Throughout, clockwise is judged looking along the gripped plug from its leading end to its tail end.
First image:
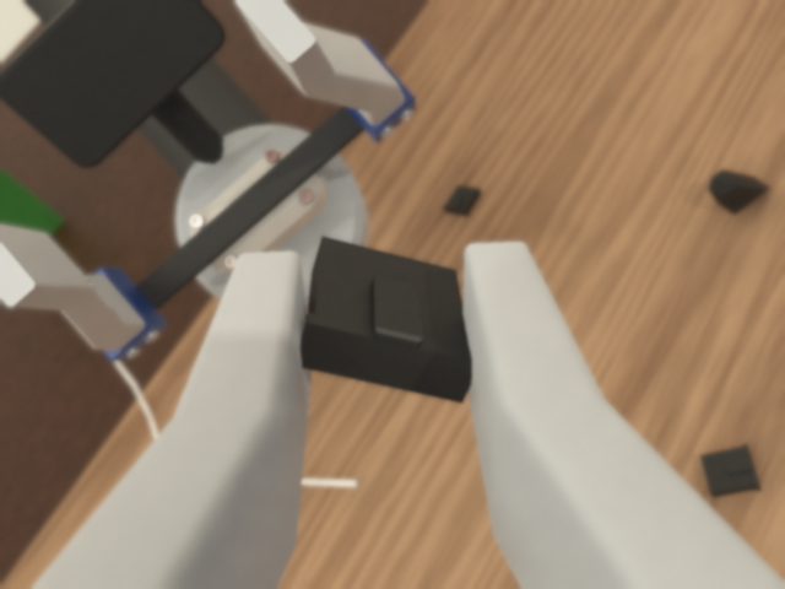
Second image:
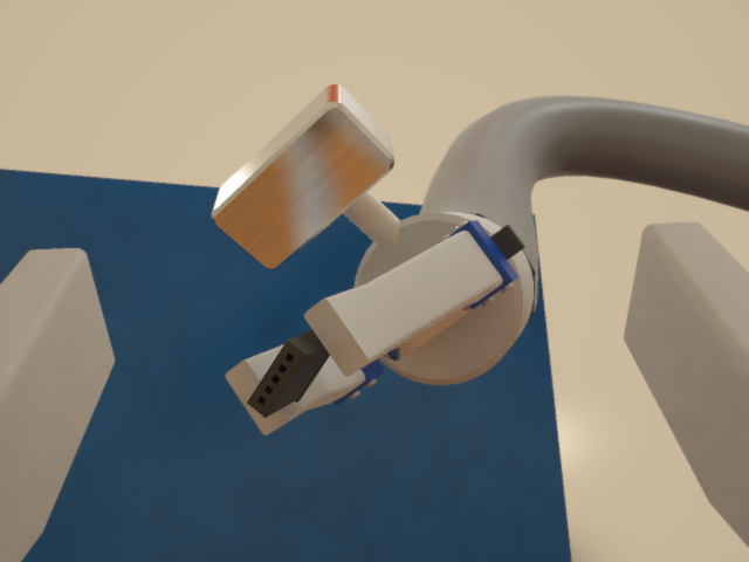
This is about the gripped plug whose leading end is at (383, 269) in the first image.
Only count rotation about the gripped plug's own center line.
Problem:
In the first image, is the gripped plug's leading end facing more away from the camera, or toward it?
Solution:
Away
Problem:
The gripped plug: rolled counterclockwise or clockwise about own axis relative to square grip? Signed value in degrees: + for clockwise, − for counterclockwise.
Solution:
-19
